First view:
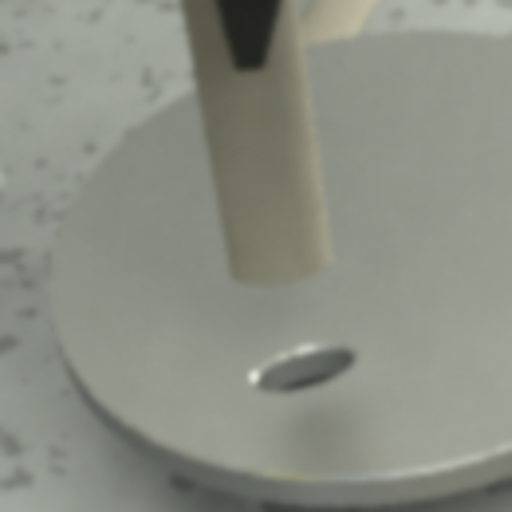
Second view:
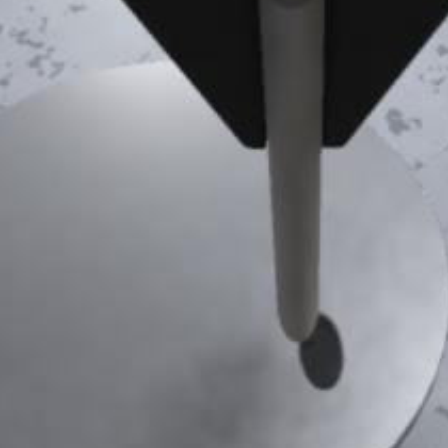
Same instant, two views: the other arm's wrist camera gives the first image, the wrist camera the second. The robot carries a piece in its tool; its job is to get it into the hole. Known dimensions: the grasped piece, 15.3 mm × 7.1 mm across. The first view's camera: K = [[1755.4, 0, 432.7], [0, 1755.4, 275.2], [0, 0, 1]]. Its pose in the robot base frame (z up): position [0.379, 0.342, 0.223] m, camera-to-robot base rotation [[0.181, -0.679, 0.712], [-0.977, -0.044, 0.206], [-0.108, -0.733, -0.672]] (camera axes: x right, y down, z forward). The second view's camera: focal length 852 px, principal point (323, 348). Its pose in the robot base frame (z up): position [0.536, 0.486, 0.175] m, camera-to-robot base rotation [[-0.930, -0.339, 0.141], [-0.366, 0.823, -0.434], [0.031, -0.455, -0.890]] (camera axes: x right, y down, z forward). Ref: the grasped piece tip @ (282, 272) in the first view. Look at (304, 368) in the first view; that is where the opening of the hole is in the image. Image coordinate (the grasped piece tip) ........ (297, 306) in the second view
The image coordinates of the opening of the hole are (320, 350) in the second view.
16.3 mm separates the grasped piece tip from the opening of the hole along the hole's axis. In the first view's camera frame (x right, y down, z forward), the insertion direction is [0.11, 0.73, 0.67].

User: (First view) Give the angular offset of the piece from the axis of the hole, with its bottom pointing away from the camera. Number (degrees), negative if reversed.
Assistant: -0.9
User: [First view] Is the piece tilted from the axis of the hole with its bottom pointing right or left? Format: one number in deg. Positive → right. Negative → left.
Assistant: -2.7
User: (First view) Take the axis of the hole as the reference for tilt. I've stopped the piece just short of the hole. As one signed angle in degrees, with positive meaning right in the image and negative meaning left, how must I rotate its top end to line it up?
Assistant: -2.7°
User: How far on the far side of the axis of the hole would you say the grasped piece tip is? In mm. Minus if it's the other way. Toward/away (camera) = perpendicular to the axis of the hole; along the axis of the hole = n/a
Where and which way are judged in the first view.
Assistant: 4.4
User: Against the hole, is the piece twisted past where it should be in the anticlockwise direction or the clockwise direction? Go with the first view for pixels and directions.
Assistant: clockwise
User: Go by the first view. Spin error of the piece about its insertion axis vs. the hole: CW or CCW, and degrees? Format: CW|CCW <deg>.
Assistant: CW 4.7
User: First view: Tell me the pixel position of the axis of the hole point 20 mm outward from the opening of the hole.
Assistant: (282, 273)
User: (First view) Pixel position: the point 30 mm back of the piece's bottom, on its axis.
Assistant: (256, 110)
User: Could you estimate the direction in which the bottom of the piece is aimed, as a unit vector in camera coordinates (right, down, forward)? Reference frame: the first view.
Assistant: [0.07, 0.75, 0.66]
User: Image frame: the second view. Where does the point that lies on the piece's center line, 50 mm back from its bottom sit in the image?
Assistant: (293, 82)
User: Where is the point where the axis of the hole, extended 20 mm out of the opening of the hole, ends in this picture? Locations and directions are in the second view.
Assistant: (324, 295)
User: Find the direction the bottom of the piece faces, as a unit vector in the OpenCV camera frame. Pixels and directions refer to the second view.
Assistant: [-0.01, 0.50, 0.87]
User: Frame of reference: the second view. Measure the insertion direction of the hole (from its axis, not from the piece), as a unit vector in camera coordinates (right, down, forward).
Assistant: [-0.03, 0.46, 0.89]
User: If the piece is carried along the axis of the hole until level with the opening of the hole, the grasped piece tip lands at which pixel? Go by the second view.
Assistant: (297, 350)
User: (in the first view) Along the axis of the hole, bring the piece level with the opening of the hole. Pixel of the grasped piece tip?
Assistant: (300, 349)
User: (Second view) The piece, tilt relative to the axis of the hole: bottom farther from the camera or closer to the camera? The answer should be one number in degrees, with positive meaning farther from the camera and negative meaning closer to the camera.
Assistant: -2.6
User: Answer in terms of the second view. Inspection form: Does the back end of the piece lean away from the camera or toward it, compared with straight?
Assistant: The back end leans 2.6° away from the camera.
